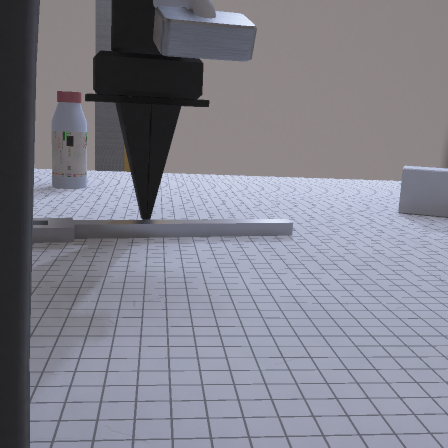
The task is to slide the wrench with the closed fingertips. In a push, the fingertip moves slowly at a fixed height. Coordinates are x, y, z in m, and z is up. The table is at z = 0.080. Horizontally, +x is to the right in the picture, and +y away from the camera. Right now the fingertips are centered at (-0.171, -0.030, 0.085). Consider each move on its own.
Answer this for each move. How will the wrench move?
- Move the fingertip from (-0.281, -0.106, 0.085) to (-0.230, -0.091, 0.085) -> It slides along with almost no turn.
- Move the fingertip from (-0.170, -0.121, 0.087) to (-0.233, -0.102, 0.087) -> It slides, and turns clockwise by about 5° (seen from above).
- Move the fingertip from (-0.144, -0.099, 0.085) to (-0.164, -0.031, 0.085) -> It slides, and turns counterclockwise by about 25° (seen from above).
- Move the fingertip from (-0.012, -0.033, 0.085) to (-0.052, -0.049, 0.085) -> It slides along with almost no turn.
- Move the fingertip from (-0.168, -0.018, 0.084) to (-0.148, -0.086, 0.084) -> It slides, and turns clockwise by about 20° (seen from above).
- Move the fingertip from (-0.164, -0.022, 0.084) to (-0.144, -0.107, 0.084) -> It slides, and turns clockwise by about 30° (seen from above).
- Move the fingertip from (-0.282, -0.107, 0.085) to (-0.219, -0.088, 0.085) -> It slides along with almost no turn.
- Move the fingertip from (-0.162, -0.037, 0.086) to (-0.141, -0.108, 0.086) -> It slides, and turns clockwise by about 30° (seen from above).
